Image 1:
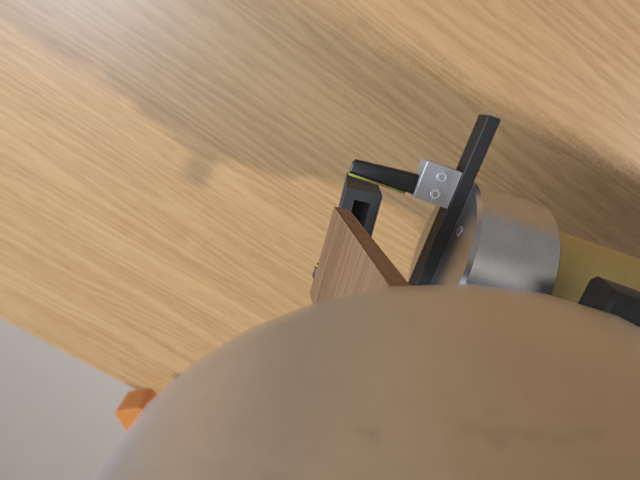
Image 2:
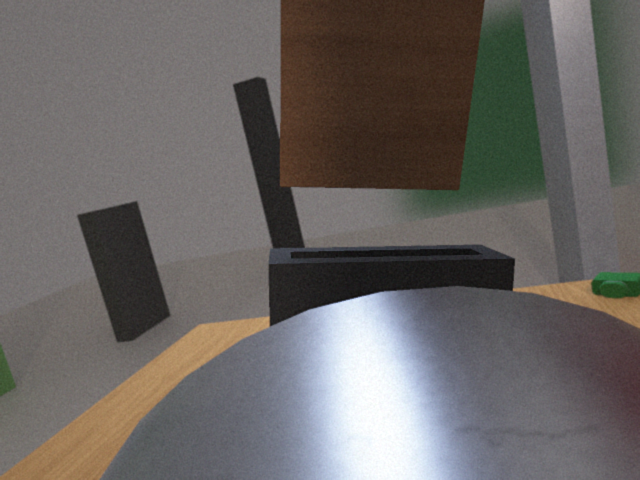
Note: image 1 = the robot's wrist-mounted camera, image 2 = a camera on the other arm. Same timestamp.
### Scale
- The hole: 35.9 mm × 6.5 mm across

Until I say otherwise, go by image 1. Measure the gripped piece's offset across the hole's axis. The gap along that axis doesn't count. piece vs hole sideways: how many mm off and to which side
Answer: 8.5 mm, left

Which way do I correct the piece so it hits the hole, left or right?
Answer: right

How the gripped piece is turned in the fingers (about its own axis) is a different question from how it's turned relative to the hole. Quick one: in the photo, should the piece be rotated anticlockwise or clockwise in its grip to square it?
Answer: It should be rotated anticlockwise in its grip.

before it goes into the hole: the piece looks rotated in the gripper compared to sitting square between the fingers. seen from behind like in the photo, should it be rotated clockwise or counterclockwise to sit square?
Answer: counterclockwise

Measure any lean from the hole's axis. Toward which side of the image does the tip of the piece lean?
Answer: Left

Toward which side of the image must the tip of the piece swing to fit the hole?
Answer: Right

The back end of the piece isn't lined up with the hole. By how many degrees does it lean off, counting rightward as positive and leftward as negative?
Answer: +11°

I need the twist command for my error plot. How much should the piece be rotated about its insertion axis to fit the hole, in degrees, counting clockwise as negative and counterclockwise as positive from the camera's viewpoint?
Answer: 2°
